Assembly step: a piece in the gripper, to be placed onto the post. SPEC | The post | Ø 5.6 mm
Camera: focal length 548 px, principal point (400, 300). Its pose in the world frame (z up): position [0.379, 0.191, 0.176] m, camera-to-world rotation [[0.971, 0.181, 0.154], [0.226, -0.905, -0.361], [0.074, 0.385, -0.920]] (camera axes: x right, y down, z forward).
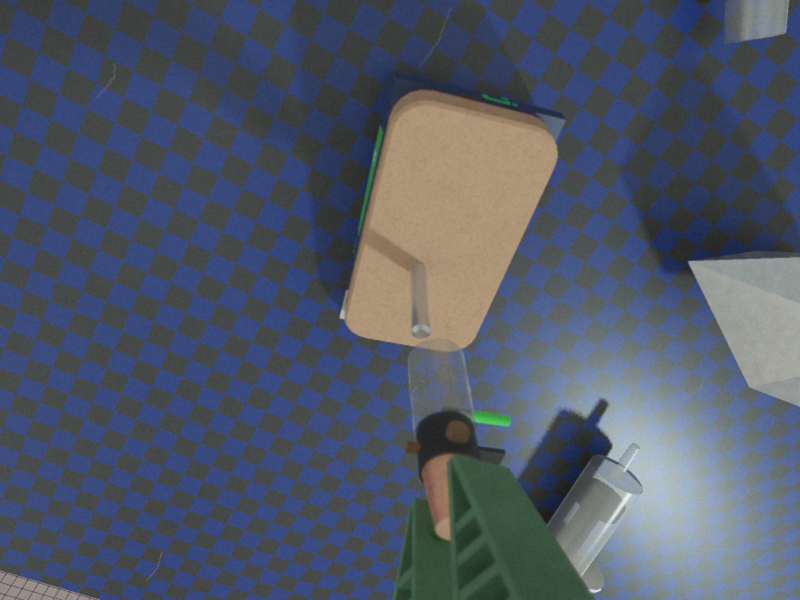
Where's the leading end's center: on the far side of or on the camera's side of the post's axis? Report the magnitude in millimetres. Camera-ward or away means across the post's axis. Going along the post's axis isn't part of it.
2.1 mm to the far side
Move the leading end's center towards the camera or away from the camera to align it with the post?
Towards
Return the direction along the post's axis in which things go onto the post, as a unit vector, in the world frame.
[0.00, 0.31, -0.95]
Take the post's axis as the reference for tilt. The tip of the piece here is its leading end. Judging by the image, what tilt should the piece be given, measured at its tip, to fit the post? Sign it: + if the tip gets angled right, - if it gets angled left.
2°
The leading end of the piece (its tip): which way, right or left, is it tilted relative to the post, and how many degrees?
Left, 2°
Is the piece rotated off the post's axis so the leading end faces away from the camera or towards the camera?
Away
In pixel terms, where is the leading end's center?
(435, 359)
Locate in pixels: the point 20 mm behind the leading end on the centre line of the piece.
(443, 416)
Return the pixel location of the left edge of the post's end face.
(414, 334)
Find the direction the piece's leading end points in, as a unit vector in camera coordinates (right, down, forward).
[-0.04, -0.59, 0.81]
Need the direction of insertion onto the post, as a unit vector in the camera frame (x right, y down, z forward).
[0.00, -0.65, 0.76]
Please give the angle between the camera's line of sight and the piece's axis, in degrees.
43
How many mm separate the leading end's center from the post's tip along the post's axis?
7.8 mm
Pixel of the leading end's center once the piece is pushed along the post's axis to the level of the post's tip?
(434, 339)
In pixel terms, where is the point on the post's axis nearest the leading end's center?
(421, 354)
